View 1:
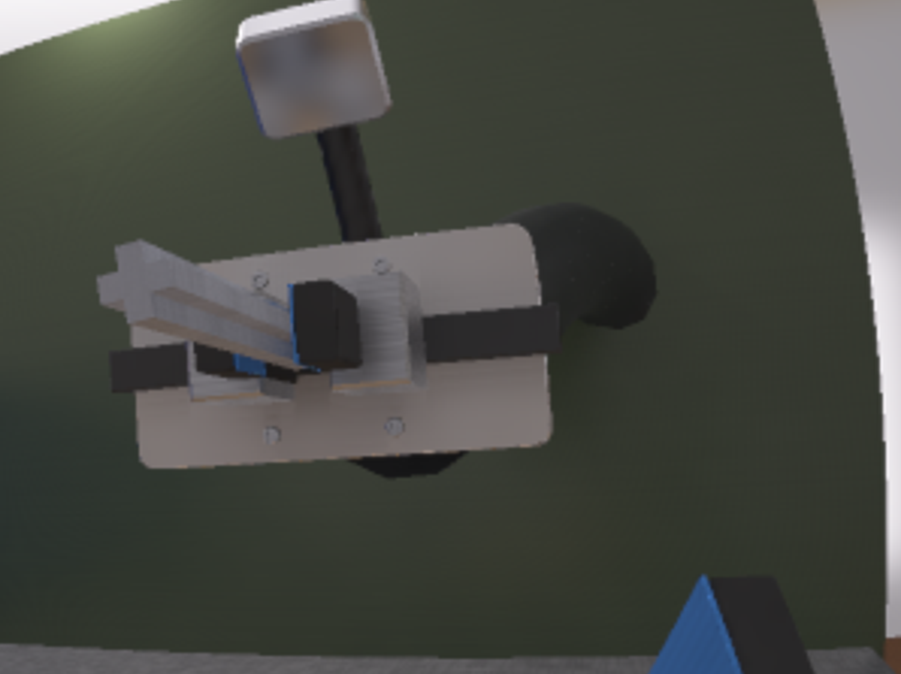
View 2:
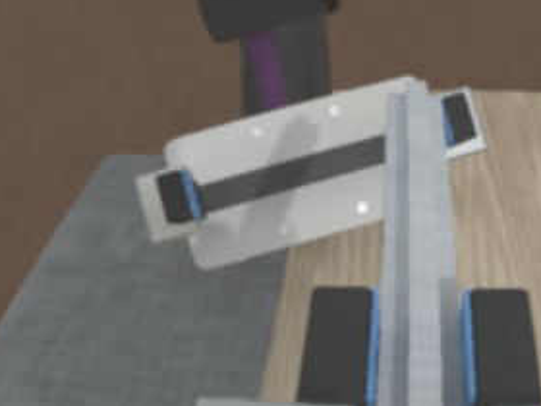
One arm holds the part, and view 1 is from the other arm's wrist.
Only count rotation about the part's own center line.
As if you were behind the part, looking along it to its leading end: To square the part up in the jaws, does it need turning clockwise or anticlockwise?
anticlockwise
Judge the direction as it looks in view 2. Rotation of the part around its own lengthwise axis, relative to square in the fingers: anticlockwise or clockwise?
clockwise
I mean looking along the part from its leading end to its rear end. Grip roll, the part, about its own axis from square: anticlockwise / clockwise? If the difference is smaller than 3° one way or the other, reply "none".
anticlockwise
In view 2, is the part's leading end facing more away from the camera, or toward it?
away
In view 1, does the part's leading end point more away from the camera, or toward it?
toward
